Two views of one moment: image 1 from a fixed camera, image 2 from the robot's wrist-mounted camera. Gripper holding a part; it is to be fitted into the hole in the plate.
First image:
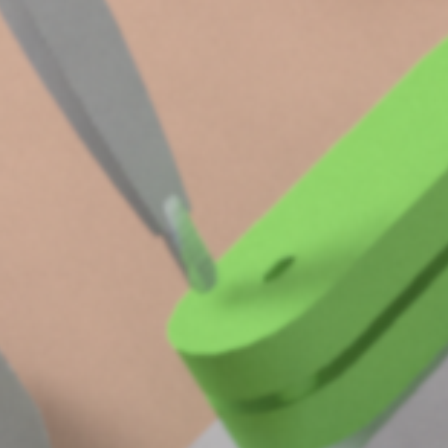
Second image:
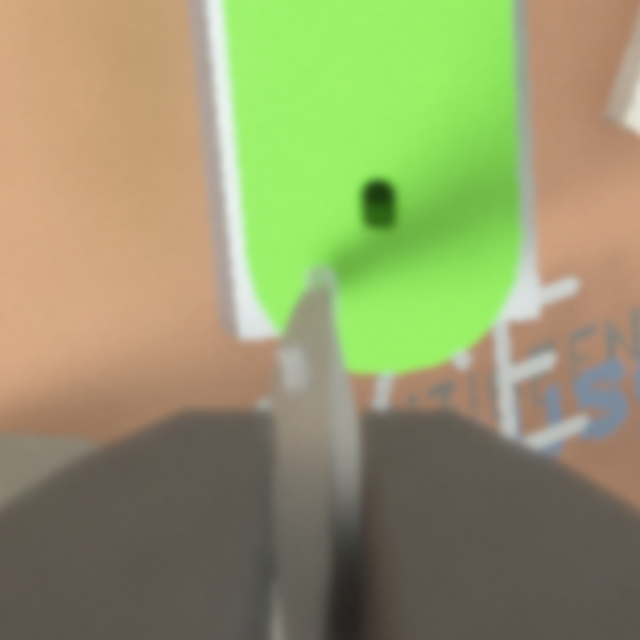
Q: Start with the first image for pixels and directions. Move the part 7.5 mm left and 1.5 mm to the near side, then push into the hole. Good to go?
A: No. That move goes the wrong way. Tilt the part's rear end 3° left, pivoting on its tip. Roll it 9° clockwise, as seen from its rear end. Shift the part 7.5 mm right and 1.5 mm to the near side. Then push it straight in.
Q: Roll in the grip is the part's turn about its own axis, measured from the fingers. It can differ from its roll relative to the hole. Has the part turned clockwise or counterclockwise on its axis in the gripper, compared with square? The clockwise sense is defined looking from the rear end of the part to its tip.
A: counterclockwise
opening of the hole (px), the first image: x=277, y=267
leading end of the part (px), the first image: x=208, y=287
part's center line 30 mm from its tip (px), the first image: x=80, y=54
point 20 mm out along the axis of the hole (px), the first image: x=188, y=119
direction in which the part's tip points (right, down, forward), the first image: [0.47, 0.80, 0.37]
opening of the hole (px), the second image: x=378, y=205
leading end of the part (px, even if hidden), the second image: x=321, y=284
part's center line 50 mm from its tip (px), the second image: x=317, y=523
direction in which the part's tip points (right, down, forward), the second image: [0.03, -0.39, 0.92]
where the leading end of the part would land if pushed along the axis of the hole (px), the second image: x=322, y=277
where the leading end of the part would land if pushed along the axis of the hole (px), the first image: x=216, y=299
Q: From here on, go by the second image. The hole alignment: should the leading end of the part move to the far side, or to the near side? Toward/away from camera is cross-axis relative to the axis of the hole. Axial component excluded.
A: near side
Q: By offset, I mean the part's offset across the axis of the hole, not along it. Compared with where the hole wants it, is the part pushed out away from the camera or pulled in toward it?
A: Pushed out
